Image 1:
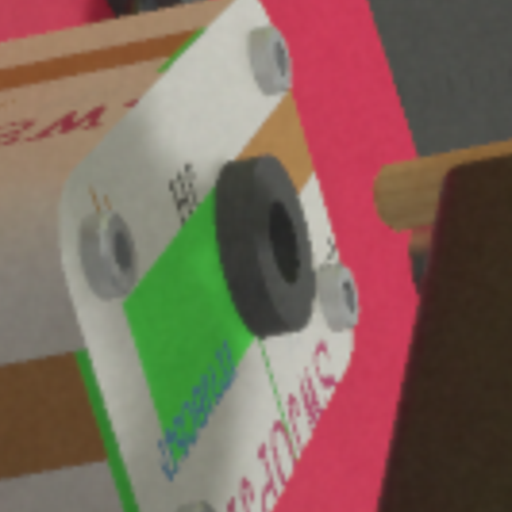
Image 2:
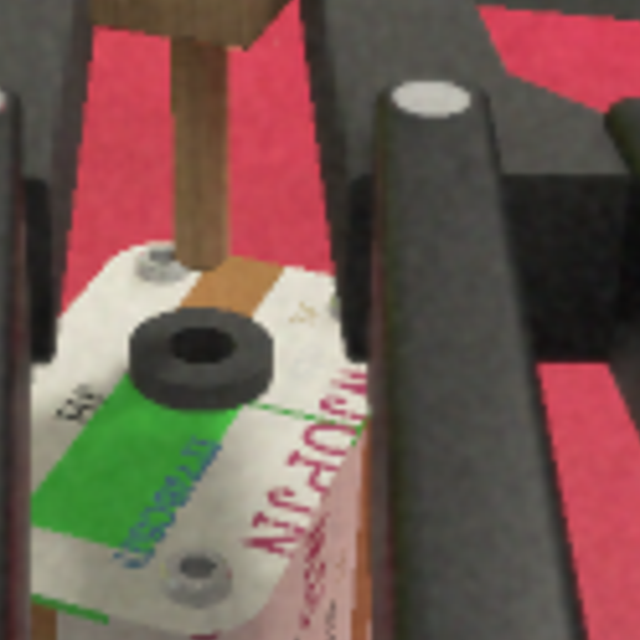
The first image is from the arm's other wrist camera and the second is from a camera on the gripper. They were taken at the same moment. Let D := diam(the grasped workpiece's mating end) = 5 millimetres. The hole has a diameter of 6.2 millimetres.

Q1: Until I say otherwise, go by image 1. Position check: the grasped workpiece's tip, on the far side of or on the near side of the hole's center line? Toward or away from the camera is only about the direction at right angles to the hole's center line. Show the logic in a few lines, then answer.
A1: Image 1: tip at (380, 200), hole at (284, 242)
Image 2: tip at (201, 262), hole at (201, 345)
Let g be the gap along the axis, d the offset away from image 1's camera, and s the offset downward in image 1
s ≈ -1.6 mm
In image 1 it looks 7.2 mm out along the axis: 0.96 g + 0.3 d = 7.2
In image 2 it looks -0.2 mm across the axis (right is positive): 0.61 d + 0.8 s = -0.2
Solving: g = 6.9 mm, d = 1.8 mm
Final answer: far side
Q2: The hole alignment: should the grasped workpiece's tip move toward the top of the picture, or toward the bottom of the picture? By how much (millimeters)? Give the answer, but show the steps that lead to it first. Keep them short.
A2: Tip at (380, 200), hole at (284, 242)
Gap along the axis ≈ 7.0 mm
Pushed straight in, it lands at (287, 219)
Its miss has a component of 22.6 px toward the top of the picture
Scale that way ≈ 13.92 px/mm
Offset = 22.6 / 13.92 = 1.6 mm
Final answer: down, 1.6 mm
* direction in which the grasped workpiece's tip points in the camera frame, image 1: [-0.97, 0.19, 0.15]
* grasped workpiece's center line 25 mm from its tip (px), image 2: (200, 5)
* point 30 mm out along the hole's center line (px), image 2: (209, 35)
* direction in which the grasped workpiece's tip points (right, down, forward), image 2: [0.00, 0.92, 0.39]
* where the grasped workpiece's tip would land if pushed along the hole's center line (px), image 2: (199, 330)
